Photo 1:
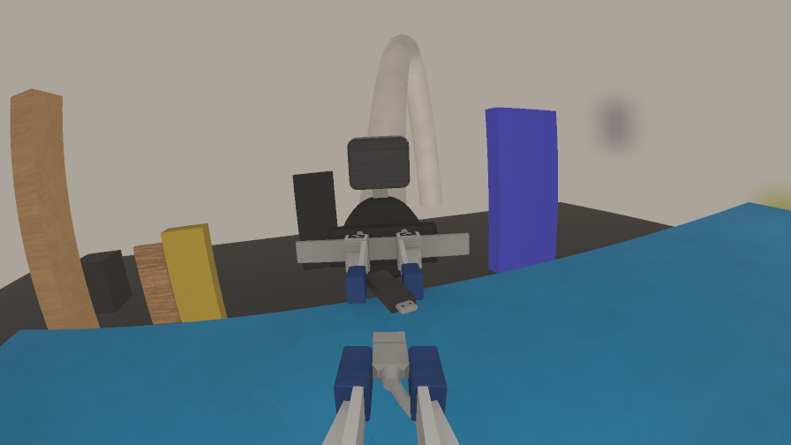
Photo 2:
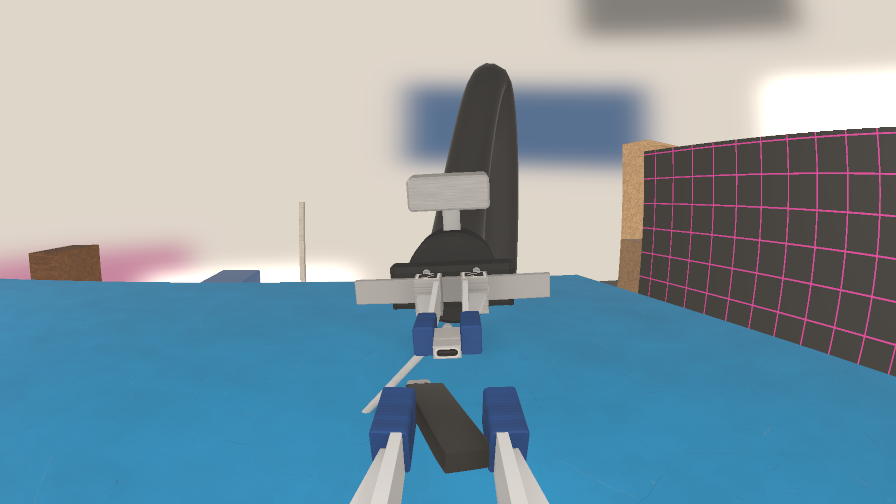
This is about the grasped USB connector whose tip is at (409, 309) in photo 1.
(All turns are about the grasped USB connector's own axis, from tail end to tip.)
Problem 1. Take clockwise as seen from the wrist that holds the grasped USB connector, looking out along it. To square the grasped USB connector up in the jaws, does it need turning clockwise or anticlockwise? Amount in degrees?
6° anticlockwise

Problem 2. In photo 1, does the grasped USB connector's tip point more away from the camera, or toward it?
Toward

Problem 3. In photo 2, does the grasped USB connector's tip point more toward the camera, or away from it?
Away
